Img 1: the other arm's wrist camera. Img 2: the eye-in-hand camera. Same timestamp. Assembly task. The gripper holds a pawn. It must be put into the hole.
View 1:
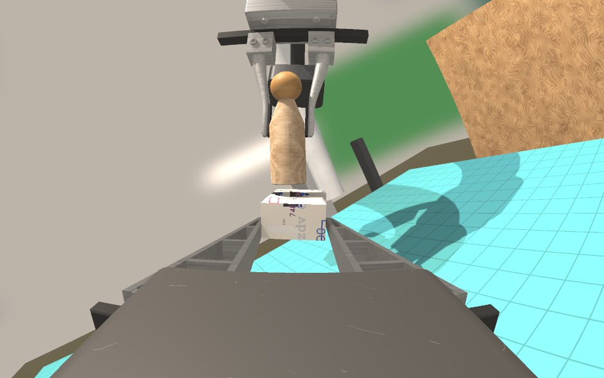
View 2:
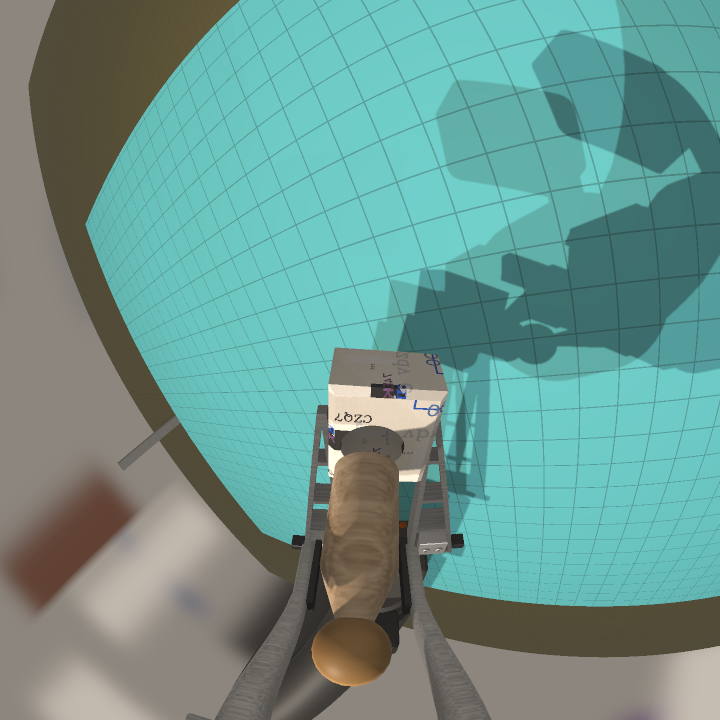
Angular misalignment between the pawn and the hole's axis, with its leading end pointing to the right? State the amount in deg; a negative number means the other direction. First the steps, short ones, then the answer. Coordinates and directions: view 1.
Leading end at x=288, y=183
50 mm back along its center line: x=286, y=100
If it were straight, that would be at x=289, y=100
The difference has a component of 3.5 px to the left
At about 1.67 px/mm, that's 3.5 / 1.67 = 2.1 mm
Its rear end leans asin(2.1 / 50) = 2° that way, so its leading end points to the right
Answer: 2

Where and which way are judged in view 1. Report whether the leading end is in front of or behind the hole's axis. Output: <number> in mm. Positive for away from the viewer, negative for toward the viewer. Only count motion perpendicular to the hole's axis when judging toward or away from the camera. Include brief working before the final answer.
View 1: leading end at x=288, y=183, hole at x=292, y=194
View 2: leading end at x=366, y=471, hole at x=372, y=447
Let g be the gap along the axis, d the offset away from view 1's camera, and s the offset to the right in view 1
s ≈ -2.0 mm
In view 1 it looks 6.6 mm out along the axis: 0.99 g + 0.15 d = 6.6
In view 2 it looks 7.8 mm out along the axis: 0.76 g - 0.65 d - 0.02 s = 7.8
Solving: g = 7.2 mm, d = -3.5 mm
Answer: -3.5

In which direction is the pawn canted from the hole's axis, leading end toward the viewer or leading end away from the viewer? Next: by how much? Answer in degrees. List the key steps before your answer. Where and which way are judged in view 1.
If it were straight, the pawn would be seen about 84° from end-on
It's seen about 84° from end-on
Its rear end leans 84 - 84 = 0°
Answer: 0 degrees

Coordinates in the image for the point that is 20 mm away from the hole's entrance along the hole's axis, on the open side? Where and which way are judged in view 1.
x=292, y=161

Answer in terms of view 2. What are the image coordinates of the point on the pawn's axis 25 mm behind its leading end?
x=361, y=538

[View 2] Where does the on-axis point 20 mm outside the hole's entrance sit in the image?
x=371, y=497

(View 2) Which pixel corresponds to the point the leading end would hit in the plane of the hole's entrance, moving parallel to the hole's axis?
x=366, y=454

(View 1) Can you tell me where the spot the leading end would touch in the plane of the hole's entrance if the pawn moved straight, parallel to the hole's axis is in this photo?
x=288, y=194

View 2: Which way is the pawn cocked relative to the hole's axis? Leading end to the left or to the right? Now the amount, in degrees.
2 degrees right

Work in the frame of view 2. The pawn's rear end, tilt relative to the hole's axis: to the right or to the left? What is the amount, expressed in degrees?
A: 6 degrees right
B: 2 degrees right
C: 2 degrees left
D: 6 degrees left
C
